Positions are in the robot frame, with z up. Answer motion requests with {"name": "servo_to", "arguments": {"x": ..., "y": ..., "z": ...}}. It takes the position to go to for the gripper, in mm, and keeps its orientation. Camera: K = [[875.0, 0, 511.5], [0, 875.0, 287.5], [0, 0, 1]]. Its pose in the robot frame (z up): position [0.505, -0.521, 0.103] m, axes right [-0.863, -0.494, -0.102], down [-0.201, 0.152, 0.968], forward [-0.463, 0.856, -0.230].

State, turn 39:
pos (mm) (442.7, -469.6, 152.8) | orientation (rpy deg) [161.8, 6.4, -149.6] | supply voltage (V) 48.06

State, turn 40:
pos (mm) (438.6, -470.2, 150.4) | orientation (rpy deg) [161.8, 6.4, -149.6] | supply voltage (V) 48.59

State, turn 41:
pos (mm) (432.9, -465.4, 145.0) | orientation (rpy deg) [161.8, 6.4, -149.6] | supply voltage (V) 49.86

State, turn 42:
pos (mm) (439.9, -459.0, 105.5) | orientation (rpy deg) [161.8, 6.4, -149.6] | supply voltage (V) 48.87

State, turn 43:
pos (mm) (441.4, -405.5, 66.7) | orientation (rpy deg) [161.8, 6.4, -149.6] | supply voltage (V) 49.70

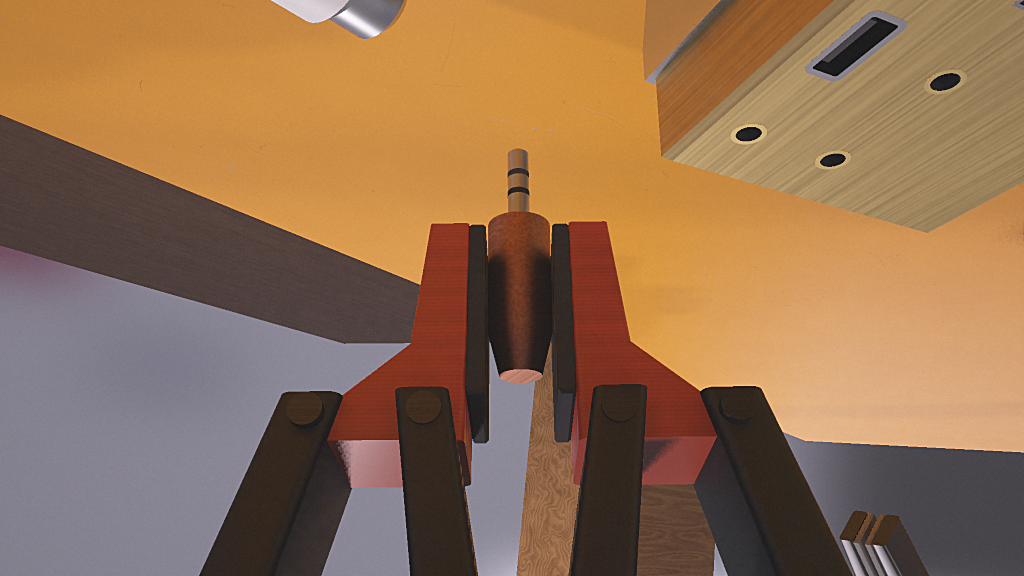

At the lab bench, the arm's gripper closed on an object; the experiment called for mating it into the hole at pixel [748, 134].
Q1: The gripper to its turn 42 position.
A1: {"name": "servo_to", "arguments": {"x": 439.9, "y": -459.0, "z": 105.5}}
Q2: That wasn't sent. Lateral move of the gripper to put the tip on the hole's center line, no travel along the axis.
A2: {"name": "servo_to", "arguments": {"x": 408.4, "y": -425.1, "z": 63.1}}
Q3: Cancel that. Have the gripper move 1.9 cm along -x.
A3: {"name": "servo_to", "arguments": {"x": 422.4, "y": -405.5, "z": 66.7}}
